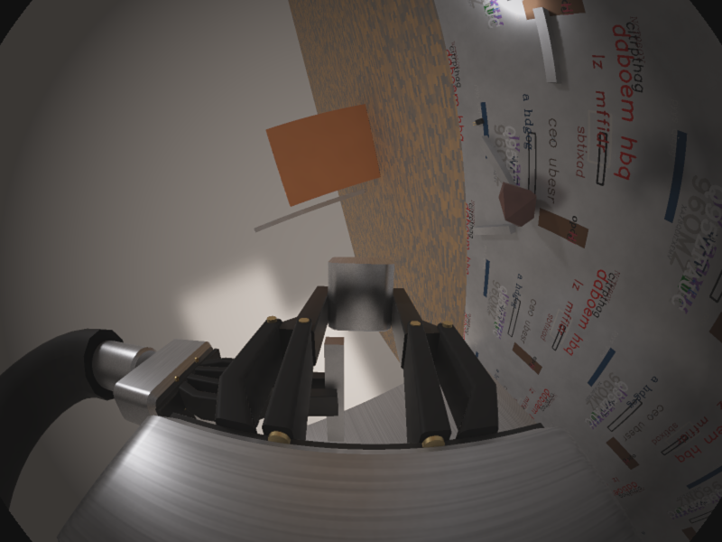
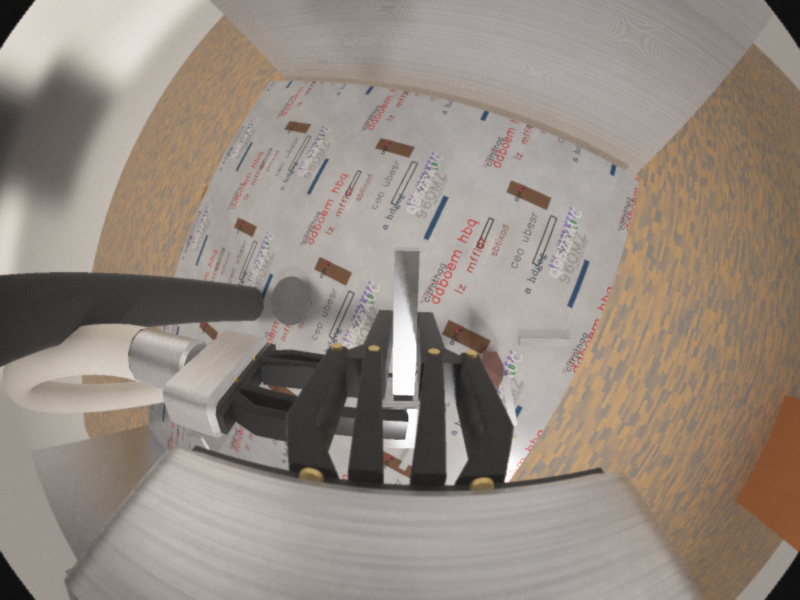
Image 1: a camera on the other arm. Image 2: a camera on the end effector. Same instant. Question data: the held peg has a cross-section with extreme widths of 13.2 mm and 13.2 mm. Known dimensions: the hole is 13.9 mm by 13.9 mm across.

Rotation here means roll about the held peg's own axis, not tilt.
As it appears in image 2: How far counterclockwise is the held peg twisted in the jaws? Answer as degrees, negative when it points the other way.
0

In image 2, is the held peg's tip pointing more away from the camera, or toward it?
Away

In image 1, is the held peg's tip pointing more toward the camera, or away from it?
Toward
